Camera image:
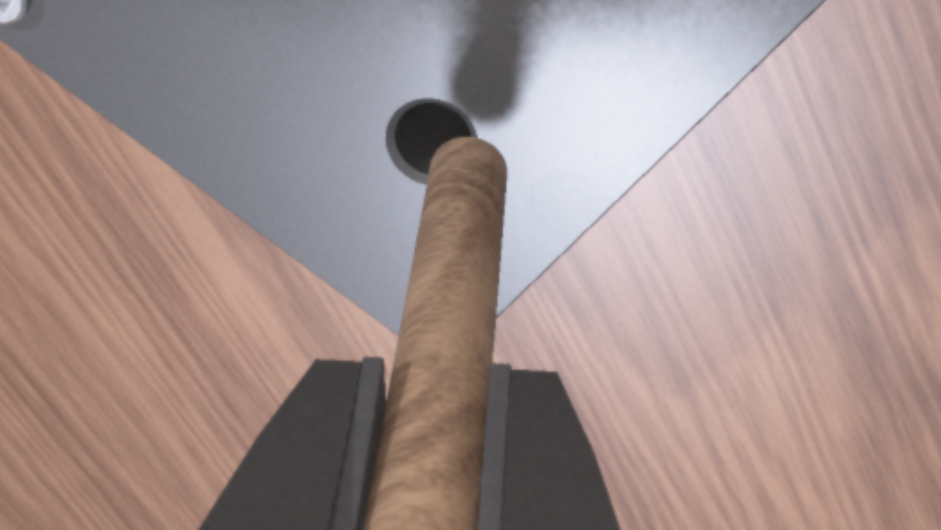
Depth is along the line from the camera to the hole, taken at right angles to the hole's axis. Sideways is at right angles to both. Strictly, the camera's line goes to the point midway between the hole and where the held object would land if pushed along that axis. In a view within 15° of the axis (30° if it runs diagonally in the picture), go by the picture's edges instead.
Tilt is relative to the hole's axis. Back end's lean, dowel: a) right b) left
a

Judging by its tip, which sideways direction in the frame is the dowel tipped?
Left

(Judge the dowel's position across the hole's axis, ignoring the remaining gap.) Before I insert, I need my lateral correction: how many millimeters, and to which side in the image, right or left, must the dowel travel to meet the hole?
4.7 mm, left

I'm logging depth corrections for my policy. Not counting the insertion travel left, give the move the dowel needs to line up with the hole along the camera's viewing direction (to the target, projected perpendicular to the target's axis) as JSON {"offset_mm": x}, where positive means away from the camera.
{"offset_mm": 3.8}
